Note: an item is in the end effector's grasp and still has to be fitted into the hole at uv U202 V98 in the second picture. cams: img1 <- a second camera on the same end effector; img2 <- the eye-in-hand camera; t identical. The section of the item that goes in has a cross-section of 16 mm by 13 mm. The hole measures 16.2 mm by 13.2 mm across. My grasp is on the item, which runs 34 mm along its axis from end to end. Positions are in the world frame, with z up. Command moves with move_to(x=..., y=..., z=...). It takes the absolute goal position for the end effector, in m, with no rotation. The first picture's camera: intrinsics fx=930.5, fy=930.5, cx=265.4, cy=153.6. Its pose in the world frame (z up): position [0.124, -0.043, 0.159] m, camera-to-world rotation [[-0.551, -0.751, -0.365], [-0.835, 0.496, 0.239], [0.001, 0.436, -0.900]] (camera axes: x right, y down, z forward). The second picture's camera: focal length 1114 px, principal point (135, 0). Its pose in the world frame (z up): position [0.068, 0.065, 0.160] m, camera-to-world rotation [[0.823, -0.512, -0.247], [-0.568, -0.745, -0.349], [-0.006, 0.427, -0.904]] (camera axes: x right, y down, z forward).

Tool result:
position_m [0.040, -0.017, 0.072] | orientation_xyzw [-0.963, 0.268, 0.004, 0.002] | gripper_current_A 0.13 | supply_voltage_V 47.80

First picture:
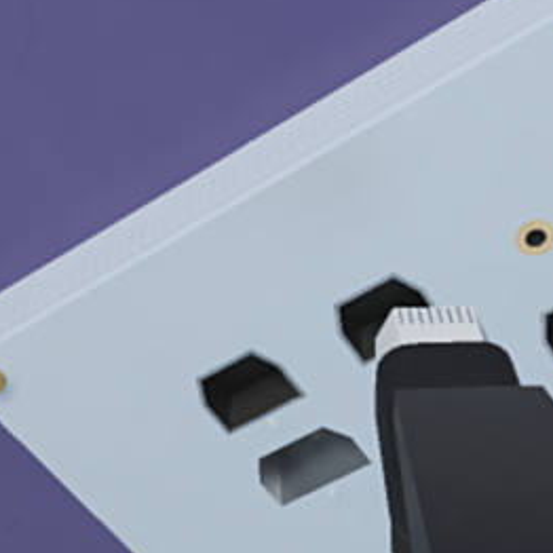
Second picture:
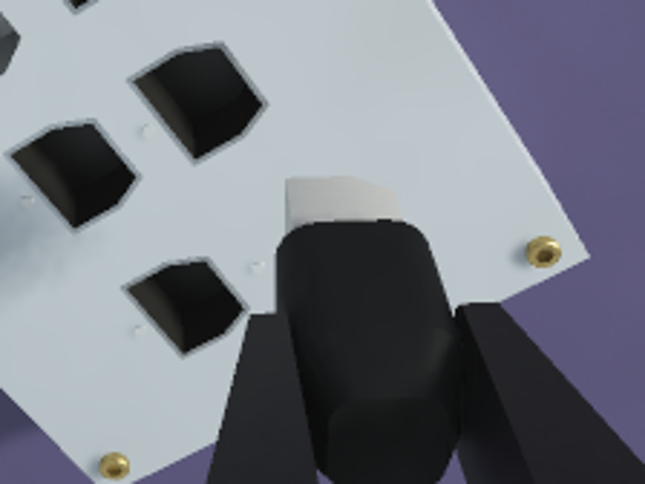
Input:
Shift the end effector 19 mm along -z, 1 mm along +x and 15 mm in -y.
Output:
move_to(x=0.041, y=-0.032, z=0.053)
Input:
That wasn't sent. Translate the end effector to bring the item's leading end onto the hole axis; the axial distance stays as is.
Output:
move_to(x=0.029, y=-0.006, z=0.072)
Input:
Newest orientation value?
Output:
[-0.963, 0.268, 0.004, 0.002]
